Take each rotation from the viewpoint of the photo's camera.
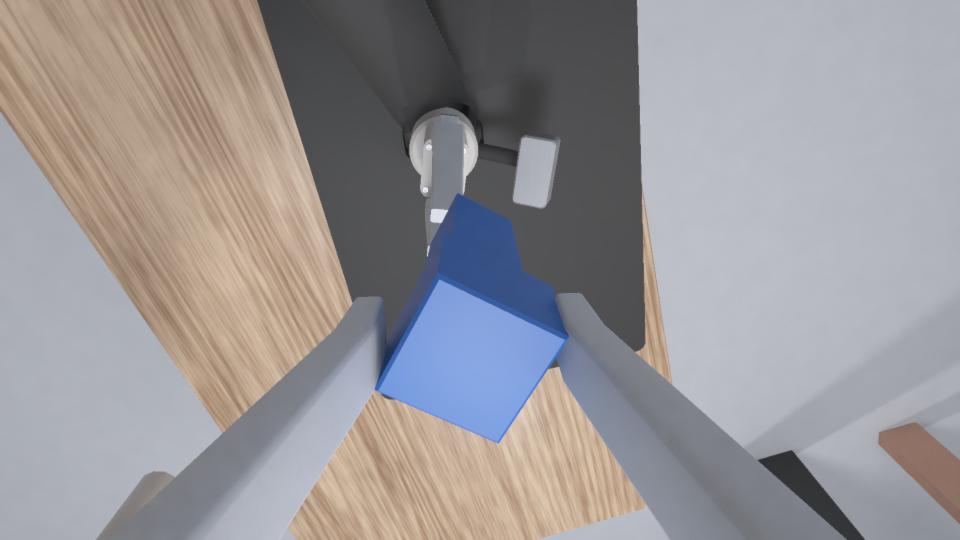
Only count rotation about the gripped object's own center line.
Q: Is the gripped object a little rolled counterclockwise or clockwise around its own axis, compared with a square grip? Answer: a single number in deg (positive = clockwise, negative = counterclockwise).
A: 29
